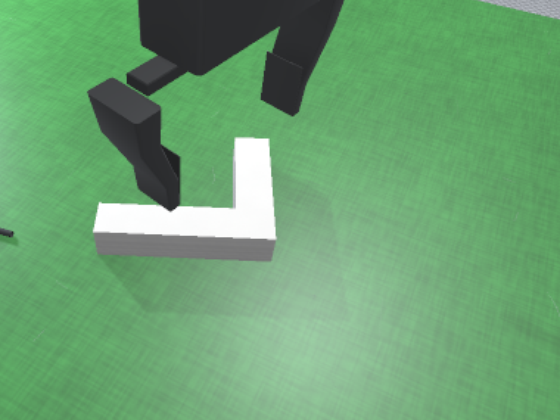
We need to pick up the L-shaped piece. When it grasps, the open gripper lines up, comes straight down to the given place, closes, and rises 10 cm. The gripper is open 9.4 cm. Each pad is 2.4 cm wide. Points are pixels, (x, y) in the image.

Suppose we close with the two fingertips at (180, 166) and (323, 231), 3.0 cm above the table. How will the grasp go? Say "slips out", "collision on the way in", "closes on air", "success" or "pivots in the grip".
closes on air
